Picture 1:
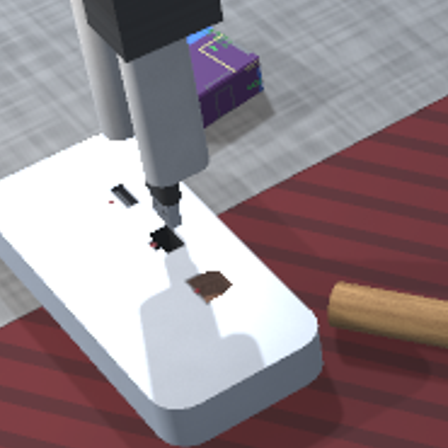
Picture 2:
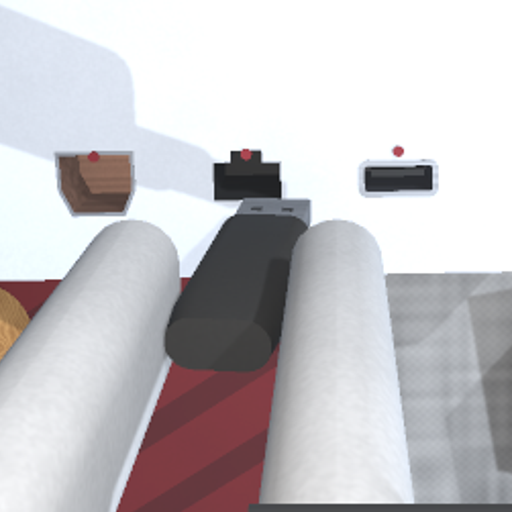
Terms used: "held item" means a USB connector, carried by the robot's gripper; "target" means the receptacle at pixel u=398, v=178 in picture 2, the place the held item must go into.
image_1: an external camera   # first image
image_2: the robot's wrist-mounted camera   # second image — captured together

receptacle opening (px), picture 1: [124, 195]
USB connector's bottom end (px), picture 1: [167, 217]
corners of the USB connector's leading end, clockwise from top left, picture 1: [152, 209], [164, 203], [182, 225], [171, 230]
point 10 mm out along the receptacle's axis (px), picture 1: [119, 174]
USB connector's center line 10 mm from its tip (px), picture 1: [164, 196]
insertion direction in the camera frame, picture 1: [-0.03, 0.68, 0.73]
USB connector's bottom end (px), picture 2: [277, 209]
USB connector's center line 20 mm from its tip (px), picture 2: [257, 255]
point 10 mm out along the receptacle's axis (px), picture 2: [402, 197]
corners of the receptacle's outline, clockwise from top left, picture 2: [364, 166], [432, 165], [432, 190], [364, 191]
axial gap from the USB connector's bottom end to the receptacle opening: 3.6 mm
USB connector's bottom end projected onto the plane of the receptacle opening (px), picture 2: [279, 202]
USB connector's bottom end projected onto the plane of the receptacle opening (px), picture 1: [169, 224]
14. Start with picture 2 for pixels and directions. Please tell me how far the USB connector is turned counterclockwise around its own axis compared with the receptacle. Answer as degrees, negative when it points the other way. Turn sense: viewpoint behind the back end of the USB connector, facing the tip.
-1
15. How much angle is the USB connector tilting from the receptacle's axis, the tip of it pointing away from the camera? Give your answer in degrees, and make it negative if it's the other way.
0
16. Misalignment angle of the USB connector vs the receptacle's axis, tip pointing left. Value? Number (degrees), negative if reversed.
-5
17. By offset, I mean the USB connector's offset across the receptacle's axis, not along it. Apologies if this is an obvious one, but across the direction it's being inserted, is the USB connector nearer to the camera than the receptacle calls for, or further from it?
further
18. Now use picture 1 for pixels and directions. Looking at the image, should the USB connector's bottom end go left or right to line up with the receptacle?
left
